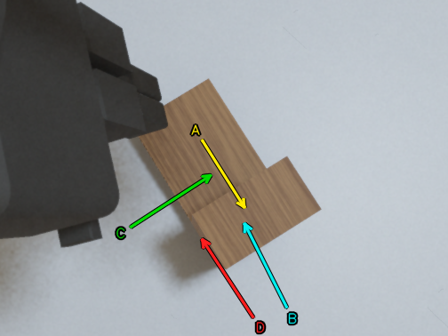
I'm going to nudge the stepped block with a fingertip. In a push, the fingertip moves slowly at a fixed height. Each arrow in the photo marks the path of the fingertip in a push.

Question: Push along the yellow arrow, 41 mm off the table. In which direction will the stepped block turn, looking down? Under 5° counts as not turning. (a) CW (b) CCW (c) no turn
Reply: c
